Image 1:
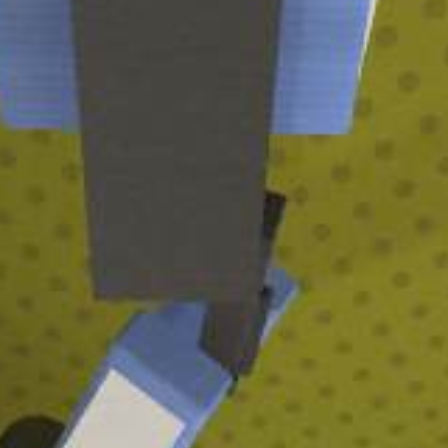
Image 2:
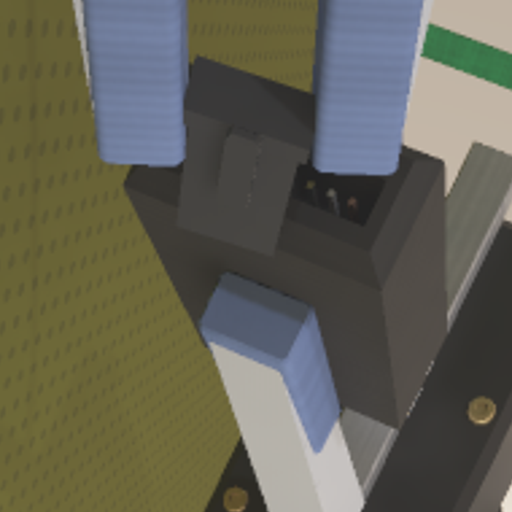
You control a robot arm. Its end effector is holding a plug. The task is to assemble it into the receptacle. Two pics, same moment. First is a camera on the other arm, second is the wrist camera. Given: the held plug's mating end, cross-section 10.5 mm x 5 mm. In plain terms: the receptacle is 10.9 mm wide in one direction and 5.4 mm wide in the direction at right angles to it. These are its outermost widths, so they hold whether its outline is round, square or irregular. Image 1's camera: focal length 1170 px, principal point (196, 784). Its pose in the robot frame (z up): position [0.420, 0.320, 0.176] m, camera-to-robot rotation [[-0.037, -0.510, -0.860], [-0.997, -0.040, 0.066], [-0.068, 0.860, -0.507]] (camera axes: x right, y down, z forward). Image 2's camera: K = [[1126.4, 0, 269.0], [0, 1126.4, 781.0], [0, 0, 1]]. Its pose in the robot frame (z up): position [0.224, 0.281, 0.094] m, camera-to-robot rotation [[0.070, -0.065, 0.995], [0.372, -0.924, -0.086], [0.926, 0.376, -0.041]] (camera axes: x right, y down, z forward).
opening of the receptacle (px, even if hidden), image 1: (178, 247)
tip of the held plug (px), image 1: (258, 209)
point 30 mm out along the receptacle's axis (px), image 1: (175, 446)
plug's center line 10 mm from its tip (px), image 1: (235, 298)
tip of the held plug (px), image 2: (230, 222)
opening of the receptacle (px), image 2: (329, 185)
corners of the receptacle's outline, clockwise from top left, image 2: (295, 144), (387, 180), (364, 226), (272, 190)
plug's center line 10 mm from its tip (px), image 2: (242, 160)
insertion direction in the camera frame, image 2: [0.16, 0.05, 0.99]
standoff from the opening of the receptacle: 1.8 mm
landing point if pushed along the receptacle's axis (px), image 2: (233, 231)
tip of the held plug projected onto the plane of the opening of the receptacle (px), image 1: (260, 194)

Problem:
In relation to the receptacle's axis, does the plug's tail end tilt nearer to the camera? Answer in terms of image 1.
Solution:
yes

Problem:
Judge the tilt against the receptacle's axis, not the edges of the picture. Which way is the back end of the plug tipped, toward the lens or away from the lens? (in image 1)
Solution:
Toward the lens

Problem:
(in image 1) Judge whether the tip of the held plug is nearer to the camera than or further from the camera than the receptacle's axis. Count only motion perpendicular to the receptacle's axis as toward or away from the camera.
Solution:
further

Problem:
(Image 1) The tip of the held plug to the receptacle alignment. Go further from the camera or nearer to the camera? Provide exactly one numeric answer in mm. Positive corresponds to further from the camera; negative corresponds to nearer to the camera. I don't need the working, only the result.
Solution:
-7.8

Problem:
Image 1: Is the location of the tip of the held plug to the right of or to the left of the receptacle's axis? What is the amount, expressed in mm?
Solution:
8.0 mm right

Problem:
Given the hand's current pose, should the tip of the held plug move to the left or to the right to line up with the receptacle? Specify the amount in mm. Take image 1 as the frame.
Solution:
8.0 mm left

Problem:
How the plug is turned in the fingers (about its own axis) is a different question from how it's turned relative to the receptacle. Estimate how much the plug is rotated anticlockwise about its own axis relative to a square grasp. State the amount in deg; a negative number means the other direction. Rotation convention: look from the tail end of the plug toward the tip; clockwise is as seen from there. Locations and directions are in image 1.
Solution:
-12.2

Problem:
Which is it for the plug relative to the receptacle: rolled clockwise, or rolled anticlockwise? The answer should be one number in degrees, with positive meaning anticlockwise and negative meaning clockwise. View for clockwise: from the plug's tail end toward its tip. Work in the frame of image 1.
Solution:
13.2

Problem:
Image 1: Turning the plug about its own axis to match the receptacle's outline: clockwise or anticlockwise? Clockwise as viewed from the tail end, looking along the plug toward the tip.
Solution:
clockwise
